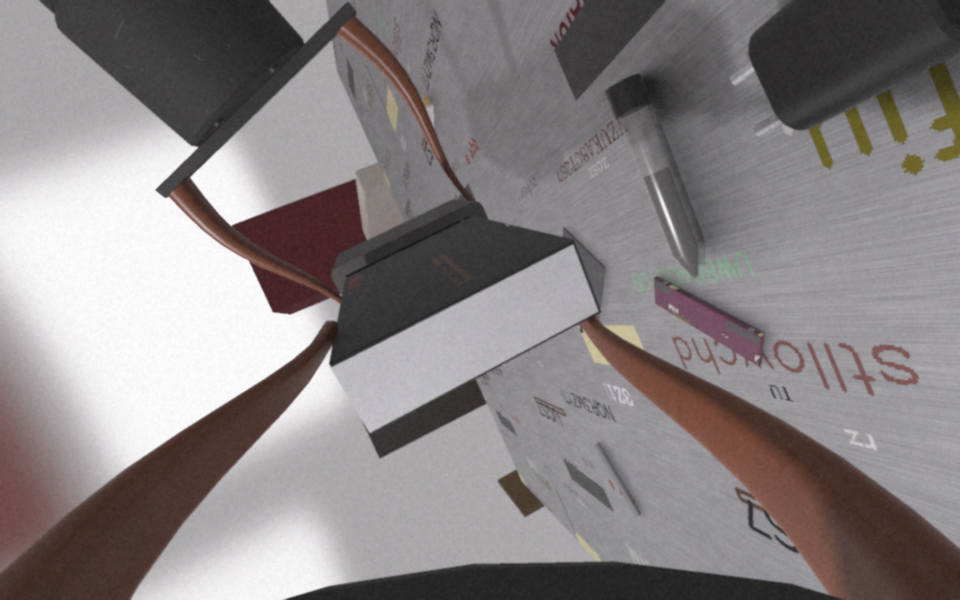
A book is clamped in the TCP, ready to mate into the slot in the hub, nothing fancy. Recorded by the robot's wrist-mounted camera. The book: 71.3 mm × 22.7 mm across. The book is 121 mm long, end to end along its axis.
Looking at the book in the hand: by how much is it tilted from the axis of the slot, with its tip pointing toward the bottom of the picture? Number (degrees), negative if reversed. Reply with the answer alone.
0
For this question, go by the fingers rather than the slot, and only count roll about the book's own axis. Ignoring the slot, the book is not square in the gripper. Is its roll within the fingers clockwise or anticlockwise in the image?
Anticlockwise
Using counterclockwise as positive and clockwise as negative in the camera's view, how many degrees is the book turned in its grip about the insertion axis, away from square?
+22°
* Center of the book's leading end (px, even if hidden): (420, 266)
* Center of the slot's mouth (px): (418, 264)
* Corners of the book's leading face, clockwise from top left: (346, 279), (473, 217), (490, 254), (367, 316)
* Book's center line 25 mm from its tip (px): (426, 274)
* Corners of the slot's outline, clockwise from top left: (345, 275), (470, 214), (487, 254), (367, 314)
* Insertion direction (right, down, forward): [-0.24, -0.22, 0.95]
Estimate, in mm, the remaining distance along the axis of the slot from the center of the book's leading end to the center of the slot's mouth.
Unclear when looking along the axis: about 1 to 27 mm. A side view would settle it.
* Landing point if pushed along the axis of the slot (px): (418, 263)
